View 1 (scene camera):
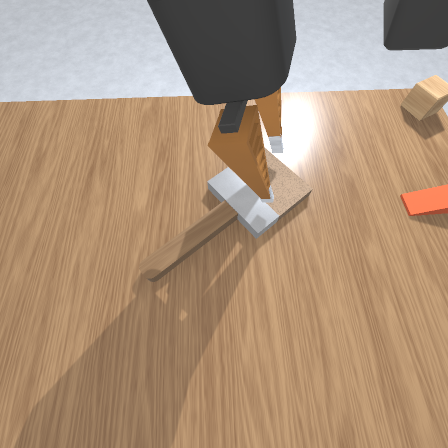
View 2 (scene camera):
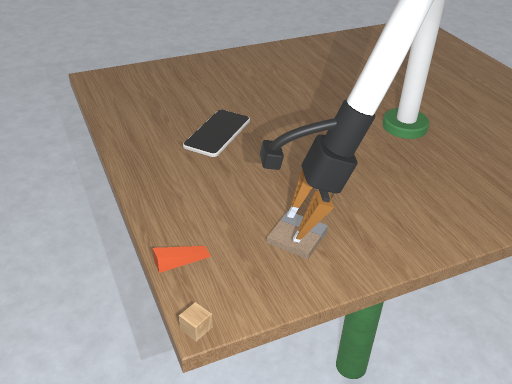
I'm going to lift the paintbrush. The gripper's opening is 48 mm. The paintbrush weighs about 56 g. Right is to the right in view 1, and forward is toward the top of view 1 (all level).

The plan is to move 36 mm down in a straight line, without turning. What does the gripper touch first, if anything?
The paintbrush
